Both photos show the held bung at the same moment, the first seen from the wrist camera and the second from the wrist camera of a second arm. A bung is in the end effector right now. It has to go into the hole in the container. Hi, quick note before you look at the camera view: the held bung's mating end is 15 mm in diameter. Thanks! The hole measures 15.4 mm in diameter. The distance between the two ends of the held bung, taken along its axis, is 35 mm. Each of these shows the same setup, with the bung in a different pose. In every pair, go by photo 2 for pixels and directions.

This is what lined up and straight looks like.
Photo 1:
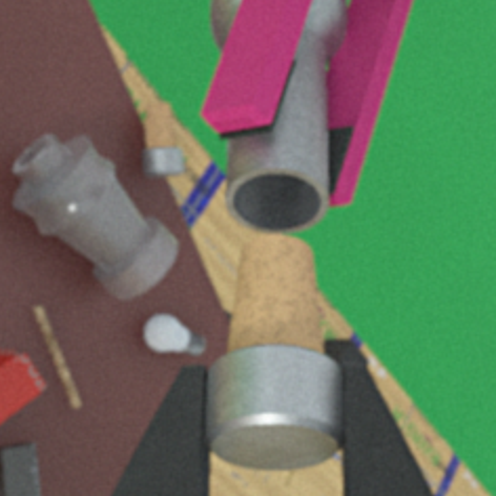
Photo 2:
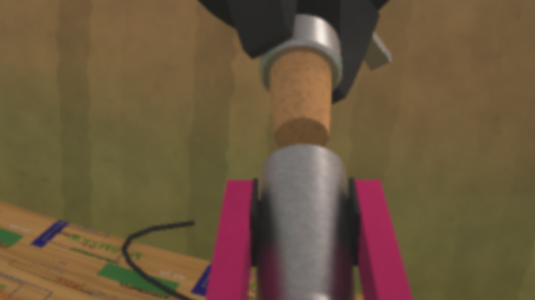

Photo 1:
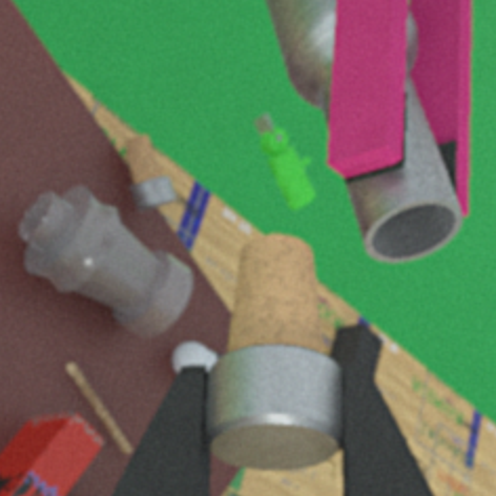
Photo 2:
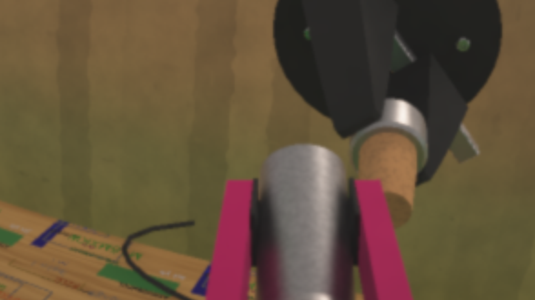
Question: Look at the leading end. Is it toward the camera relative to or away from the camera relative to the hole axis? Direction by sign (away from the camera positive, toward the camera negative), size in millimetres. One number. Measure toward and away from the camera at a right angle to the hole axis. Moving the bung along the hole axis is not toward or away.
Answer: 19.1

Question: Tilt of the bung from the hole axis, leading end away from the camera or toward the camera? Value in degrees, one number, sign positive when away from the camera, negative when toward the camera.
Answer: -10

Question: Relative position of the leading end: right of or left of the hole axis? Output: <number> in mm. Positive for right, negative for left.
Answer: 17.7

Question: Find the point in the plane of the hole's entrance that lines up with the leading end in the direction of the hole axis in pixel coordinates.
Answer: (387, 221)

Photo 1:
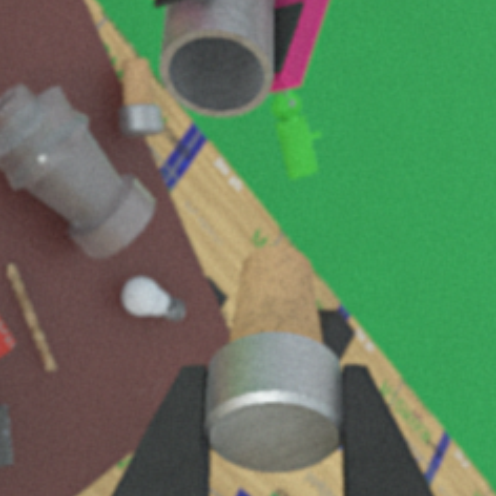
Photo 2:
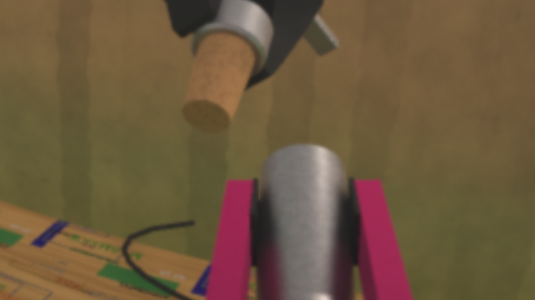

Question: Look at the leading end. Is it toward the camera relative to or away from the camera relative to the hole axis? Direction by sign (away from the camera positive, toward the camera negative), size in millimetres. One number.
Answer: 6.6

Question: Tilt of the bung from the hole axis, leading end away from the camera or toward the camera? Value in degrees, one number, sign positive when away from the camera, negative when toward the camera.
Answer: 7

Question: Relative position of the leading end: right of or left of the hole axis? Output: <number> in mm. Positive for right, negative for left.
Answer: -22.6

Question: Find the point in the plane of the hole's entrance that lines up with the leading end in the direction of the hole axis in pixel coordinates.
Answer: (196, 187)

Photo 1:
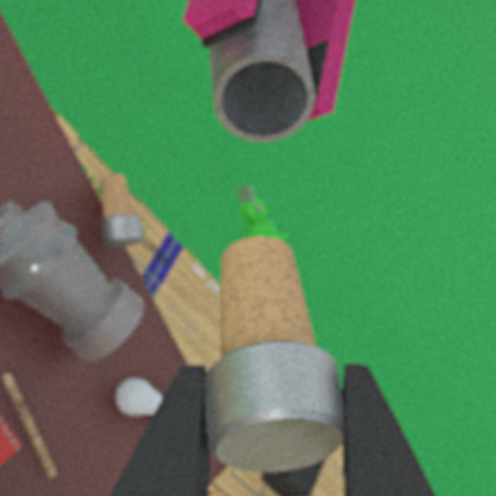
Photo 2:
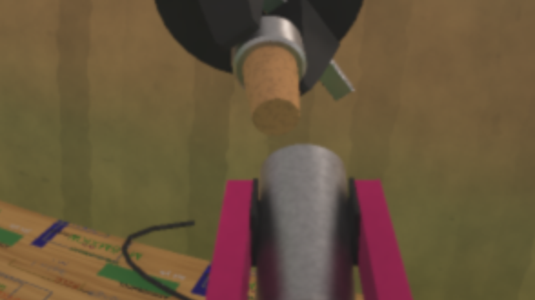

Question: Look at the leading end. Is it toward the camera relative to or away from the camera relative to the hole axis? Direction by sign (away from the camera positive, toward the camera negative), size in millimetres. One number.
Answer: 9.7

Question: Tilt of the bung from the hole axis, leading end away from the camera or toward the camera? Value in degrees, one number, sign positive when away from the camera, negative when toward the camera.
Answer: -4

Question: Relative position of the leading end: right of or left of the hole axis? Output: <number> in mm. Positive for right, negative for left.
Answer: -6.1

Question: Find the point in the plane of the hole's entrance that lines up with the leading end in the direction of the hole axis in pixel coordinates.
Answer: (274, 203)

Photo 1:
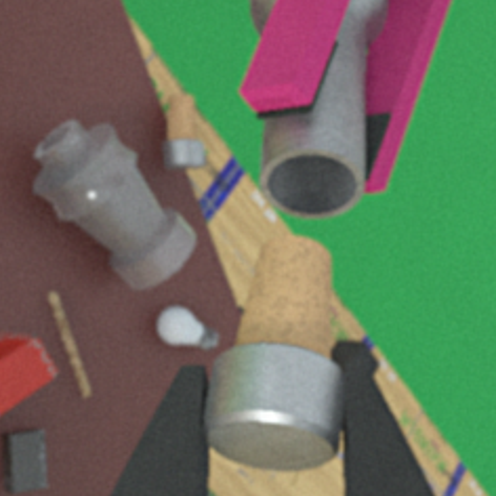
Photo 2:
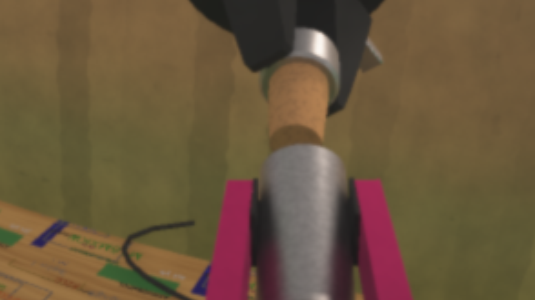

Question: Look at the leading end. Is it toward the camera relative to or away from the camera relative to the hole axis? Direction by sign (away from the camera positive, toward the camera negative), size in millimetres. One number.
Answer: 3.8

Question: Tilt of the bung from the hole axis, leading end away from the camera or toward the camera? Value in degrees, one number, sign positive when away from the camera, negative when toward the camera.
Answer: -3

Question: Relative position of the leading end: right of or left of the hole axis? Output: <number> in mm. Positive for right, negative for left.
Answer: -1.5

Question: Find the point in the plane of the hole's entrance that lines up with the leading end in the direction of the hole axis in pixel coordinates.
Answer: (296, 186)
